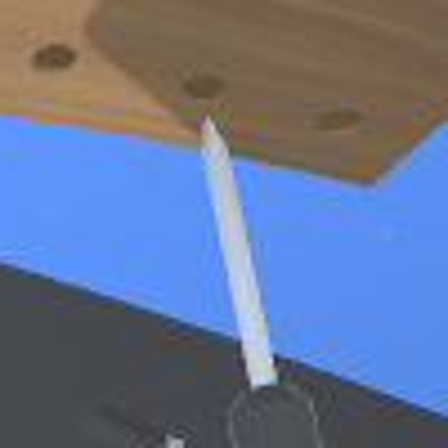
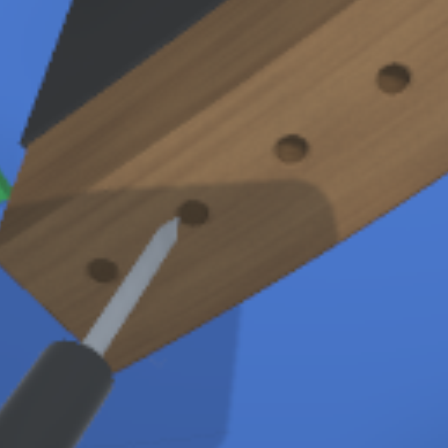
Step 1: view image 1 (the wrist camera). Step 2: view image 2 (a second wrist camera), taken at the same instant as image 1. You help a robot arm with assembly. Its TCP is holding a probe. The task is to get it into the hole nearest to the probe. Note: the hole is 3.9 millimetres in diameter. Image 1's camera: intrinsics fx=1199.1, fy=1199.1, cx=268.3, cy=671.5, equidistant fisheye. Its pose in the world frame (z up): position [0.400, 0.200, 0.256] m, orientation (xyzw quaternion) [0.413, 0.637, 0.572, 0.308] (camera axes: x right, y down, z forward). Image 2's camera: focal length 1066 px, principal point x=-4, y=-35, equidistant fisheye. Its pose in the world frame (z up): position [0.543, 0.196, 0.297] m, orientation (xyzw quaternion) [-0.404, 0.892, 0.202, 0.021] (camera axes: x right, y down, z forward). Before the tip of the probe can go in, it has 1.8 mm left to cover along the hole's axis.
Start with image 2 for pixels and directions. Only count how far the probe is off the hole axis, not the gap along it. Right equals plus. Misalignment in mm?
-2.0 mm
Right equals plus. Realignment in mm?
2.0 mm
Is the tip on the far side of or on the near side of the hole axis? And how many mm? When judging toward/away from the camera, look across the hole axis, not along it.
near side, 0.6 mm
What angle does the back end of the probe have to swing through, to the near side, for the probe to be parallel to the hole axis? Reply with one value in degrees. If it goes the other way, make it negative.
2
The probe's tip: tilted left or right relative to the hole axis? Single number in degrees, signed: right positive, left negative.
16
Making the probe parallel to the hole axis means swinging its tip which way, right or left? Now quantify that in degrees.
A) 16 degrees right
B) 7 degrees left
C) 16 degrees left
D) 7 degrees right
C
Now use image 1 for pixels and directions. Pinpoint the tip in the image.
x=207, y=117
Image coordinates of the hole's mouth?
x=204, y=91
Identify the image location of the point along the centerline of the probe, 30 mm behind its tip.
x=268, y=405
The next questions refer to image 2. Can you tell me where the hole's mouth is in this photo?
x=193, y=216
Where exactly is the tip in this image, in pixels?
x=177, y=218
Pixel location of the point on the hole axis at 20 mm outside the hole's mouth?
x=185, y=313
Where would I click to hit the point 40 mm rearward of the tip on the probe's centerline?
x=35, y=432
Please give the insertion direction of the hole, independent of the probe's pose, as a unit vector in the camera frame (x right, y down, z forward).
[0.20, -0.34, 0.92]
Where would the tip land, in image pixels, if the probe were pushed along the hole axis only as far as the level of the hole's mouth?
x=178, y=210
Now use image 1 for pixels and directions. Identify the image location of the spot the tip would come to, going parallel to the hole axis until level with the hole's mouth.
x=206, y=103
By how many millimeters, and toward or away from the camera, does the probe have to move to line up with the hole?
2.1 mm toward the camera.
